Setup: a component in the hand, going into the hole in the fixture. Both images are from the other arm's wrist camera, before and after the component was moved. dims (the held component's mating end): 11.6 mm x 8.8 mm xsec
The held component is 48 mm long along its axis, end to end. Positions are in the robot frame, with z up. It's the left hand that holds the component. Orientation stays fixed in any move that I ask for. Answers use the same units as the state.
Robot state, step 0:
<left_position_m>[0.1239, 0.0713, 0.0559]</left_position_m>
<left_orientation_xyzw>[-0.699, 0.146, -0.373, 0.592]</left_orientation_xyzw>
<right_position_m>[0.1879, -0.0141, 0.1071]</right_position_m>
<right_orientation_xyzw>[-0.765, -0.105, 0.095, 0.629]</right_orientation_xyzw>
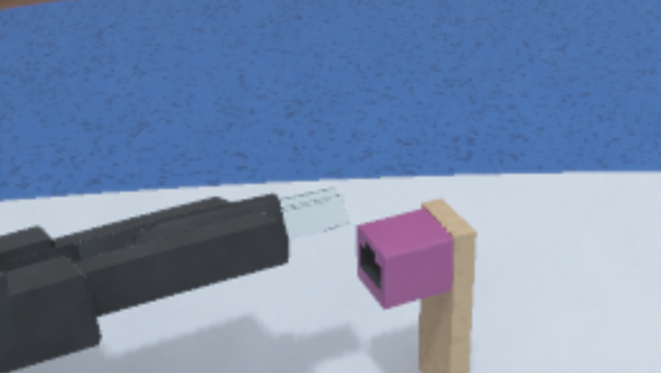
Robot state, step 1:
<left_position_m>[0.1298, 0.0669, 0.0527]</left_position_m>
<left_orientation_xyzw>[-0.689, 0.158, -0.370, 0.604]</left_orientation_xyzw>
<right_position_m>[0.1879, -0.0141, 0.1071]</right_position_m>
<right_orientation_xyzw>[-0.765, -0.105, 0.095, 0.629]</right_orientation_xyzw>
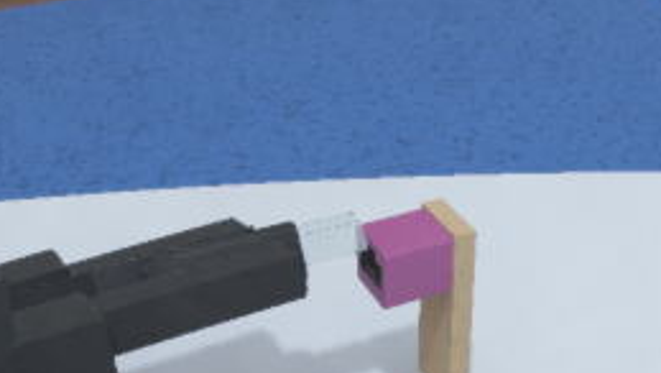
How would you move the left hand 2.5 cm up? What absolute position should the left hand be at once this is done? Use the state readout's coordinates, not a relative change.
[0.1298, 0.0669, 0.0777]
